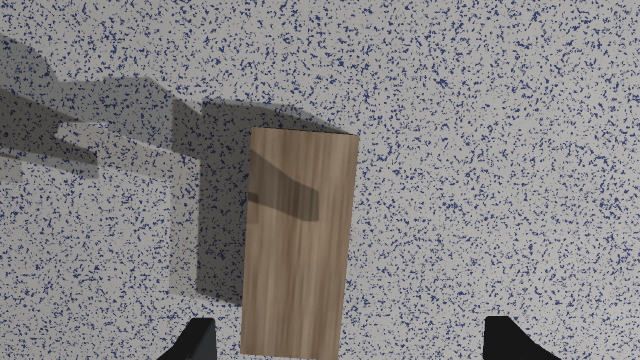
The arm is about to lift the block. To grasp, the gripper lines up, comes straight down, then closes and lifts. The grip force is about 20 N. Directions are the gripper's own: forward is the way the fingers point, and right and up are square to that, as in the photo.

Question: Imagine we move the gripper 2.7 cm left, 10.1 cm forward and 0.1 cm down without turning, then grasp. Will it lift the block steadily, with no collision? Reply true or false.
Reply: true

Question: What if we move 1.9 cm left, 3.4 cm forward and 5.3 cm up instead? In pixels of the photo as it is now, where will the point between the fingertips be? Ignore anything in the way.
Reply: (299, 175)

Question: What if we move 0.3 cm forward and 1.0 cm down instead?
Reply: (349, 359)

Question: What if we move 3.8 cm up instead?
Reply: (350, 235)
